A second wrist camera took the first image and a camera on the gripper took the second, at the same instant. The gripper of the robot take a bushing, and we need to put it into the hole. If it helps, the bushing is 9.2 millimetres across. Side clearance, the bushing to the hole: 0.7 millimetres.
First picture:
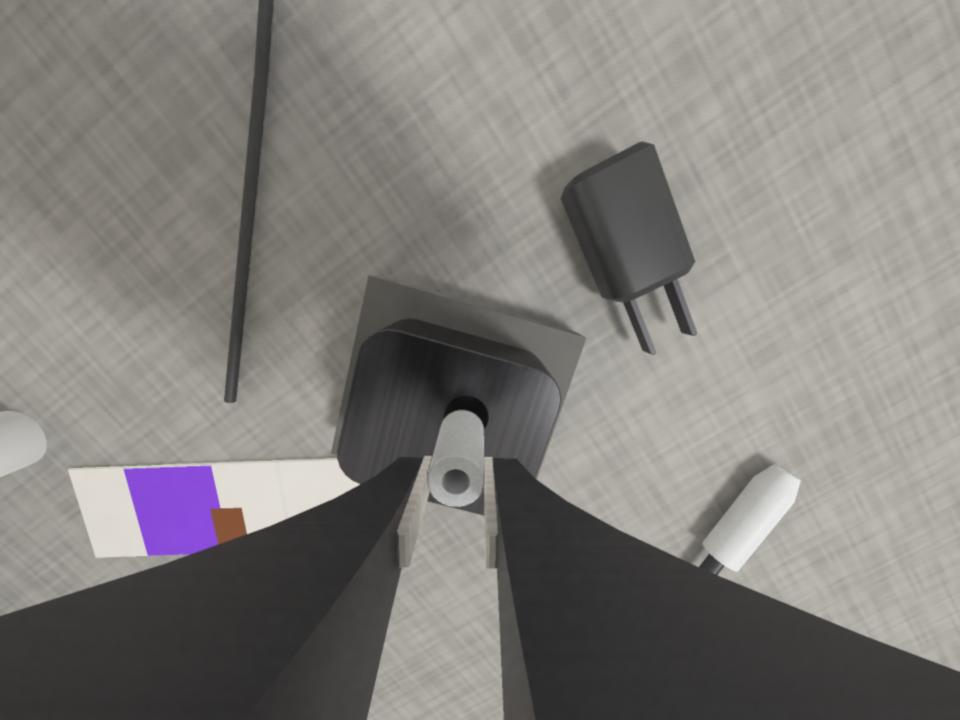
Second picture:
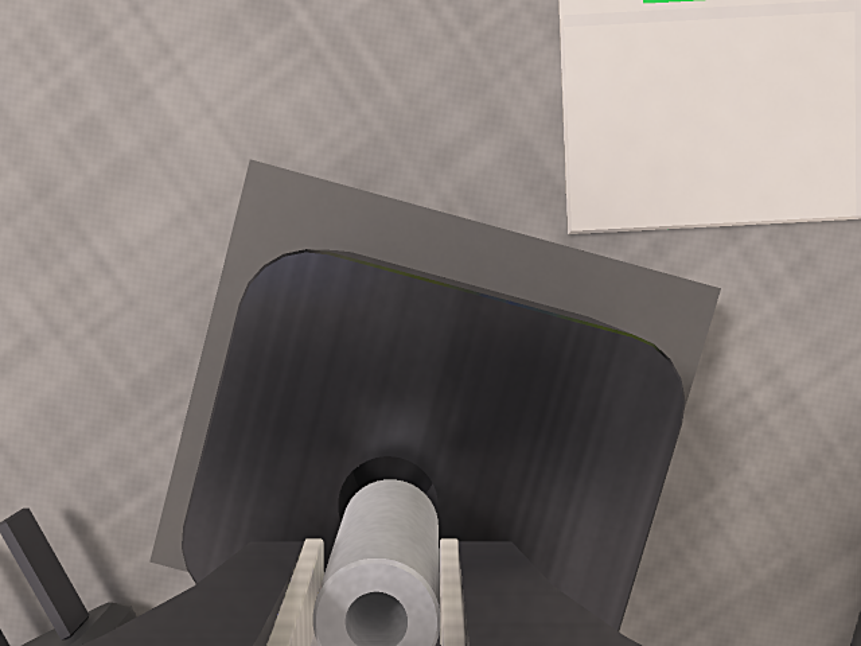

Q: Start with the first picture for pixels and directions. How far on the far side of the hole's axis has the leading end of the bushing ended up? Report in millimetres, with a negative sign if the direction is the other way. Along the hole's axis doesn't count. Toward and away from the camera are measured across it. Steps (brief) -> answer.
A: The first picture: tip at (462, 430), hole at (466, 417)
The second picture: tip at (390, 526), hole at (388, 505)
Let g be the gap along the axis, d the offset away from the first picture's camera, and s the offset to the right in the first picture
s ≈ -0.6 mm
In the first picture it looks 2.9 mm out along the axis: 0.37 g + 0.93 d + 0.01 s = 2.9
In the second picture it looks 1.9 mm out along the axis: 0.31 g - 0.95 d + 0.06 s = 1.9
Solving: g = 7.1 mm, d = 0.3 mm
=> 0.3
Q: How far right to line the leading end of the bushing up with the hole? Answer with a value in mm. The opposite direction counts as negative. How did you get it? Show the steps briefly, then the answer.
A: Tip at (462, 430), hole at (466, 417)
Gap along the axis ≈ 7.2 mm
Pushed straight in, it lands at (463, 418)
Its miss has a component of 2.5 px left
Scale that way ≈ 4.29 px/mm
Offset = 2.5 / 4.29 = 0.6 mm
=> 0.6
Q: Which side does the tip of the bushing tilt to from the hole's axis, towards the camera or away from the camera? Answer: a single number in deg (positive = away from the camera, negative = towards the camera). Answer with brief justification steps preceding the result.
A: If it were straight, the bushing would be seen about 24° from end-on
It's seen about 24° from end-on
Its rear end leans 24 - 24 = 0°
=> 0
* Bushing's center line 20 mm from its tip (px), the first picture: (455, 481)
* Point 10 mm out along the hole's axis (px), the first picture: (464, 435)
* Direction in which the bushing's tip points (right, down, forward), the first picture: [0.00, -0.21, 0.98]
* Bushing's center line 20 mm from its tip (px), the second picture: (376, 621)
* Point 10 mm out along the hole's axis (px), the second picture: (382, 539)
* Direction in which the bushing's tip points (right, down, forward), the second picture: [0.00, -0.09, 1.00]
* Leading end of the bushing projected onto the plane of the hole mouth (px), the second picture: (393, 503)
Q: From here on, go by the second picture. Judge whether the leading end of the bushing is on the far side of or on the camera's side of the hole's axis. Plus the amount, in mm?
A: Camera's side, 0.3 mm
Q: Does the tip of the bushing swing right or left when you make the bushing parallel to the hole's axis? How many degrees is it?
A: 0°
